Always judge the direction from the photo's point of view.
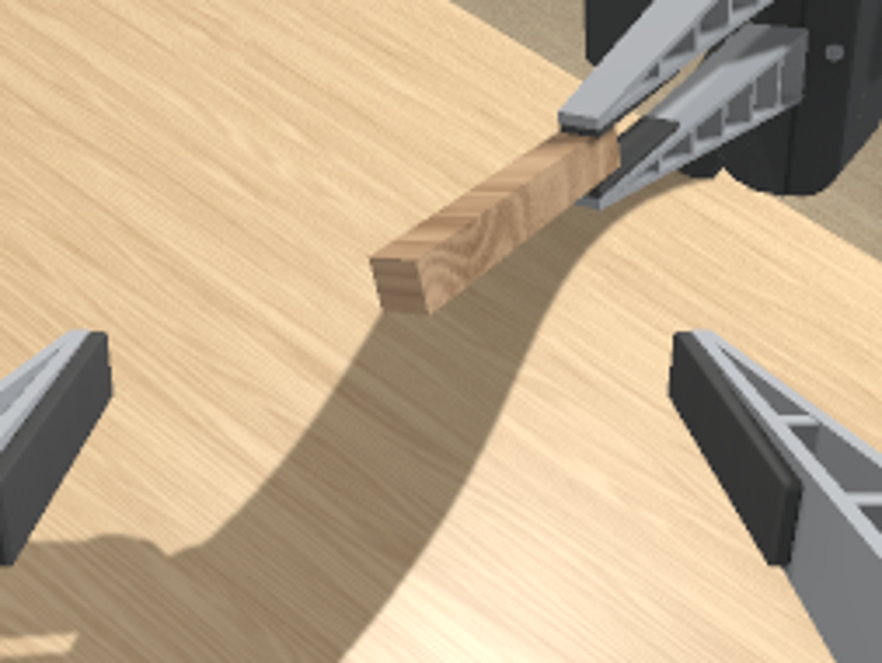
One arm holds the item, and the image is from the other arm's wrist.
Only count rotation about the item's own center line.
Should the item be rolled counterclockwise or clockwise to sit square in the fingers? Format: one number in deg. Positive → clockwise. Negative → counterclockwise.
10
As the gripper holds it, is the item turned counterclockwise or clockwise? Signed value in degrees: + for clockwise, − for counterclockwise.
-10
